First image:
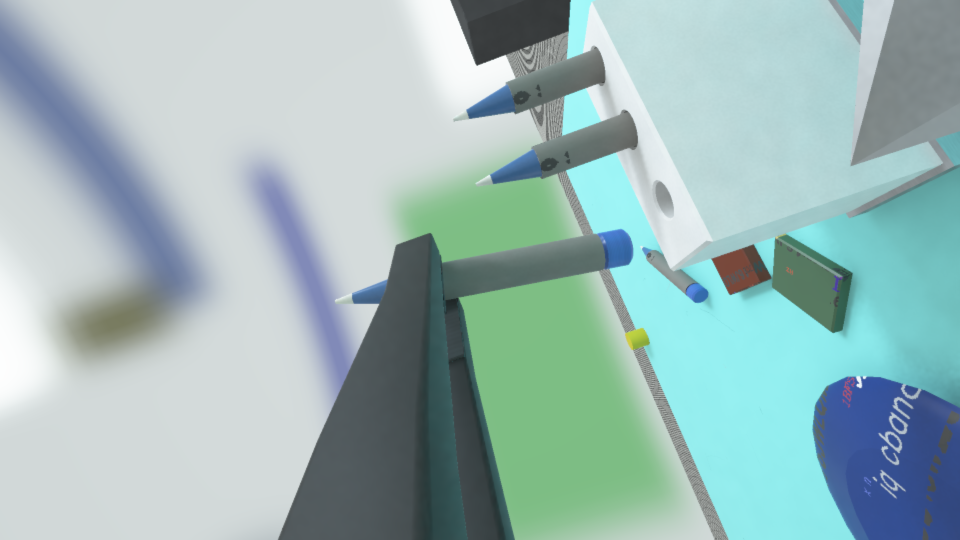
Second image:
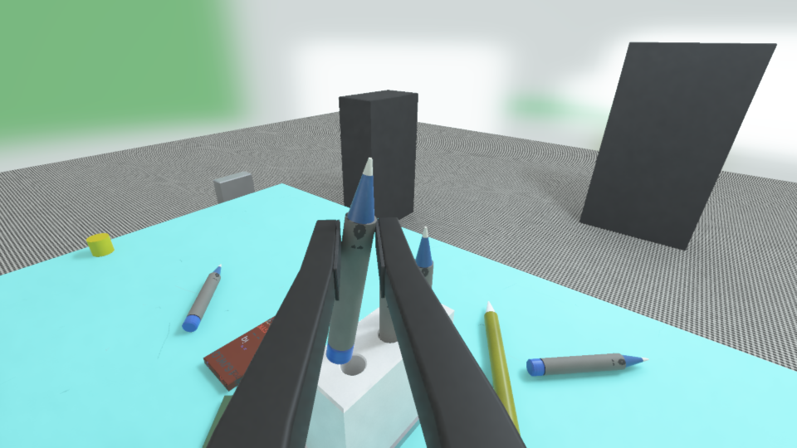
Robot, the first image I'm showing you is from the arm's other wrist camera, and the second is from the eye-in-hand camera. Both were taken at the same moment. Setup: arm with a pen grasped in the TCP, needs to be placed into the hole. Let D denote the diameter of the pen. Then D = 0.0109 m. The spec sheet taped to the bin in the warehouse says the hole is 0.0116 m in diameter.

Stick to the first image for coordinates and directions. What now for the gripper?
Tilt the pen's tail end 8° down in the image and 5° away from the camera, pivoting on its leading end. Shift the pen 9.3 mm up in the image and 5.8 mm away from the camera. Then slide it straight in.
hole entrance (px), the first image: (662, 200)
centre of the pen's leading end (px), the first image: (626, 246)
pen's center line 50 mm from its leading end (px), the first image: (457, 278)
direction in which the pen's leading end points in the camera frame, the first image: [0.98, -0.19, 0.02]
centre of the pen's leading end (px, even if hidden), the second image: (338, 355)
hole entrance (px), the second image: (353, 364)
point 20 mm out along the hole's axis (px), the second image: (351, 331)
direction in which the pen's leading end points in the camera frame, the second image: [-0.18, 0.88, 0.43]
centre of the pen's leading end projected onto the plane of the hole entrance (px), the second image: (340, 382)
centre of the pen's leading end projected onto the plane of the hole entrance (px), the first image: (681, 227)
